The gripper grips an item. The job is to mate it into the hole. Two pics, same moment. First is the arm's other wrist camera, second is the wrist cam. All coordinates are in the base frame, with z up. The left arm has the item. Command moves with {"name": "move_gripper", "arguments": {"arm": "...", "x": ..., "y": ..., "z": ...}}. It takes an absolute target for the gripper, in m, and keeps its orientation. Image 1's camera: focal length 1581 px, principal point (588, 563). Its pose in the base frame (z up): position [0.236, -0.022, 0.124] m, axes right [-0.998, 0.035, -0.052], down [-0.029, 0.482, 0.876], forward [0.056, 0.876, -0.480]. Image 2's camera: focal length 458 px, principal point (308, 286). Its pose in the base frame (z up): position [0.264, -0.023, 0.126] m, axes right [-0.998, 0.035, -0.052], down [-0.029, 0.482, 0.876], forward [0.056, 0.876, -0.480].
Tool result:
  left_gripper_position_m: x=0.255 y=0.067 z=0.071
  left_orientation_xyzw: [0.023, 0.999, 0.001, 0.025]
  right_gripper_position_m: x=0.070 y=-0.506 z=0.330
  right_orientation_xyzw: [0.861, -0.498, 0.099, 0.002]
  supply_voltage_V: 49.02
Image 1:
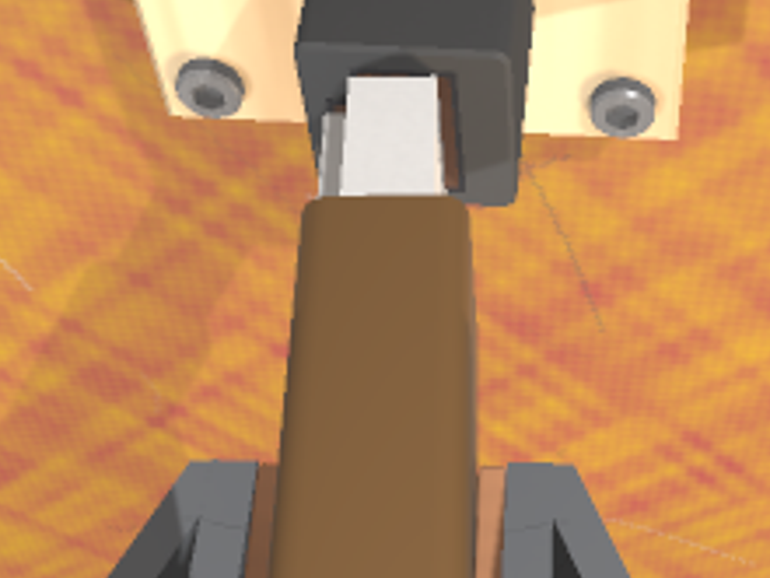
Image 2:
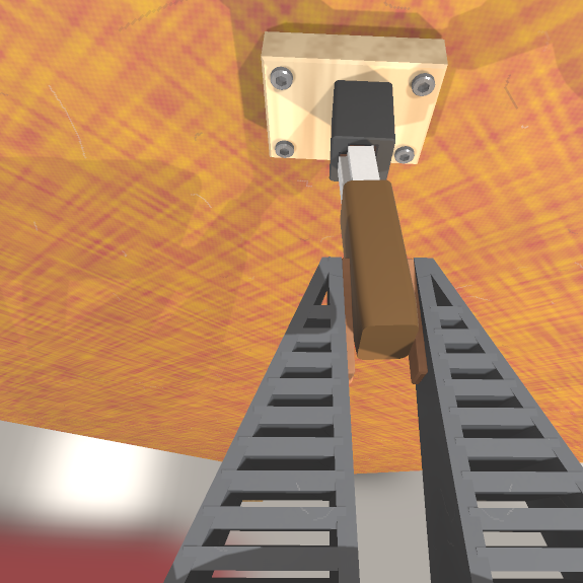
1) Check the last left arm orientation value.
[0.023, 0.999, 0.001, 0.025]
